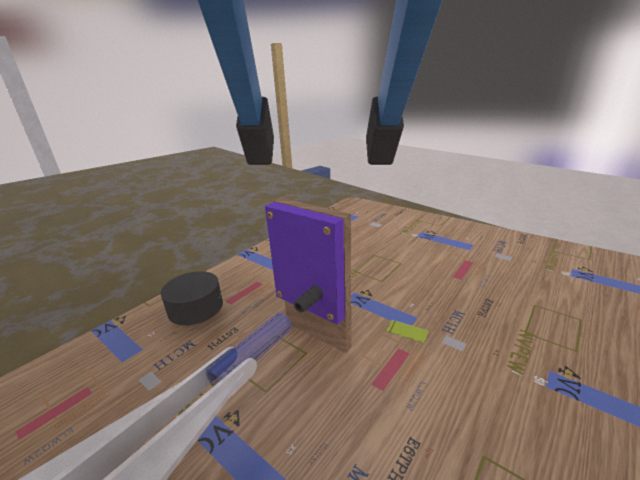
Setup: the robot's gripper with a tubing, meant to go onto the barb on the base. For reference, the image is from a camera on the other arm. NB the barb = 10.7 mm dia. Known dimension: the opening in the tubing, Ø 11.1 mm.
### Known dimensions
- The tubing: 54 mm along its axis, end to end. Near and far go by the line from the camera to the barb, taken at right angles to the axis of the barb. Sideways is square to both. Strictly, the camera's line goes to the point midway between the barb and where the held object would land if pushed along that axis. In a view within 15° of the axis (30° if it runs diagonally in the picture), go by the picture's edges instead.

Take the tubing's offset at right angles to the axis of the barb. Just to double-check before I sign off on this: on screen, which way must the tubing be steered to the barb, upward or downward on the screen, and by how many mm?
Upward, 1.2 mm

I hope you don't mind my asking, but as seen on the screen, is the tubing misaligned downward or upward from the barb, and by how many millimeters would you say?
Downward, 1.2 mm

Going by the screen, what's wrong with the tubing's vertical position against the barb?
It's low
